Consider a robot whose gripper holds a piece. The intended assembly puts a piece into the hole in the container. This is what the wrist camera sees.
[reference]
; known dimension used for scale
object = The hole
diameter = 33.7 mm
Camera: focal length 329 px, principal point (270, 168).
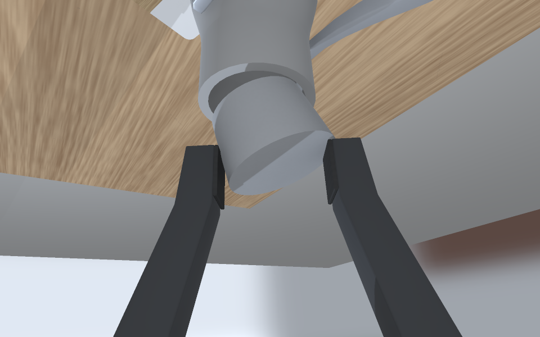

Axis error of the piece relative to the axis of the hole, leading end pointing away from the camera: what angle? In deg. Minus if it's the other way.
1

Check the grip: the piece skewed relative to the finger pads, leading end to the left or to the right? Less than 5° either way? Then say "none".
left

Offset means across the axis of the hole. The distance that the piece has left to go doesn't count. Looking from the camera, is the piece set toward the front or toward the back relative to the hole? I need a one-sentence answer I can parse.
It is set toward the front.

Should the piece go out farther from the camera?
Yes

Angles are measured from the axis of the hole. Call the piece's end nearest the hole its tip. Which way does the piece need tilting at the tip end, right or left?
Right

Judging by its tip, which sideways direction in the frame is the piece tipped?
Left
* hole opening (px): (257, 103)
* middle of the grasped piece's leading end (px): (257, 110)
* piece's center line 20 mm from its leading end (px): (280, 160)
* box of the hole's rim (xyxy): [208, 70, 305, 129]
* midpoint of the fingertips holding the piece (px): (273, 152)
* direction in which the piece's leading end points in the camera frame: [-0.38, -0.84, 0.40]
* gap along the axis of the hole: 5 mm
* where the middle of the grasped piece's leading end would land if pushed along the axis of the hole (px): (256, 97)
